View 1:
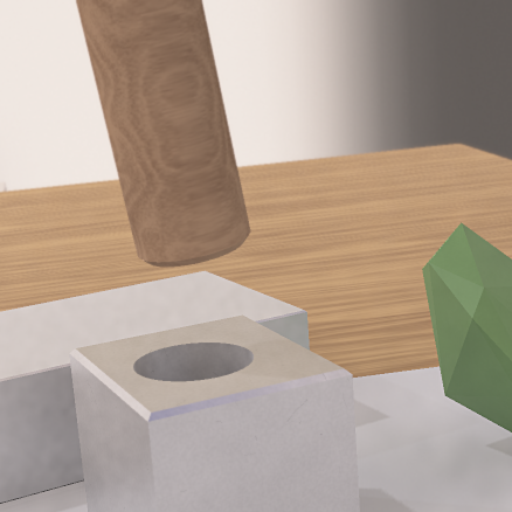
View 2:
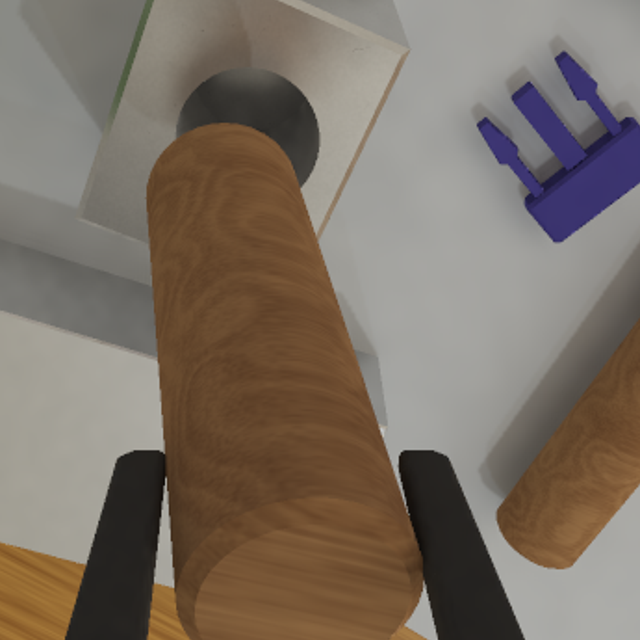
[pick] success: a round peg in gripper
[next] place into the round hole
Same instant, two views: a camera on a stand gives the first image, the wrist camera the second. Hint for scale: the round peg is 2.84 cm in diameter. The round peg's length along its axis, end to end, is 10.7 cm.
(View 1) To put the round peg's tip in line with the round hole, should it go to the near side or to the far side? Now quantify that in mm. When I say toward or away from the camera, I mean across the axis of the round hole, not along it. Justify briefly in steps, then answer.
View 1: leading end at (195, 249), round hole at (193, 361)
View 2: leading end at (221, 193), round hole at (247, 141)
Let g be the gap along the axis, d the offset away from view 1's camera, and s the offset to the right in view 1
s ≈ 2.9 mm
In view 1 it looks 27.1 mm out along the axis: 0.95 g + 0.31 d = 27.1
In view 2 it looks -4.2 mm across the axis (right is positive): -0.63 d - 0.77 s = -4.2
Solving: g = 27.5 mm, d = 3.1 mm
=> 3.1 mm to the near side
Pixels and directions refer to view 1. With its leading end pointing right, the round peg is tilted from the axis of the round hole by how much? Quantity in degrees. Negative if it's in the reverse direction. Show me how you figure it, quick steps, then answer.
Leading end at (195, 249)
50 mm back along its center line: (149, 47)
If it were straight, that would be at (177, 42)
The difference has a component of 28.0 px left
At about 4.29 px/mm, that's 28.0 / 4.29 = 6.5 mm
Its rear end leans asin(6.5 / 50) = 7° that way, so its leading end points right
=> 7
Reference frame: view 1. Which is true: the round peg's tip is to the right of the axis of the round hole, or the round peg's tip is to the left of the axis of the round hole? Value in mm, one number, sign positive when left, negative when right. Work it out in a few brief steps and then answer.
Leading end at (195, 249), round hole at (193, 361)
Gap along the axis ≈ 27.5 mm
Pushed straight in, it lands at (204, 356)
Its miss has a component of 11.6 px right
Scale that way ≈ 4.01 px/mm
Offset = 11.6 / 4.01 = 2.9 mm
=> -2.9
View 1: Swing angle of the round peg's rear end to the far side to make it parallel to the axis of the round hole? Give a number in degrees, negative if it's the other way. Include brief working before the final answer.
If it were straight, the round peg would be seen about 77° from end-on
It's seen about 75° from end-on
Its rear end leans 77 - 75 = 2° to the near side, so its leading end points to the far side
=> 2
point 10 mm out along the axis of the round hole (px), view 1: (190, 322)
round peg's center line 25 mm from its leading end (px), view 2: (234, 256)
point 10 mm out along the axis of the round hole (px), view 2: (246, 159)
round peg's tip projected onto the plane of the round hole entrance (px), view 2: (227, 142)
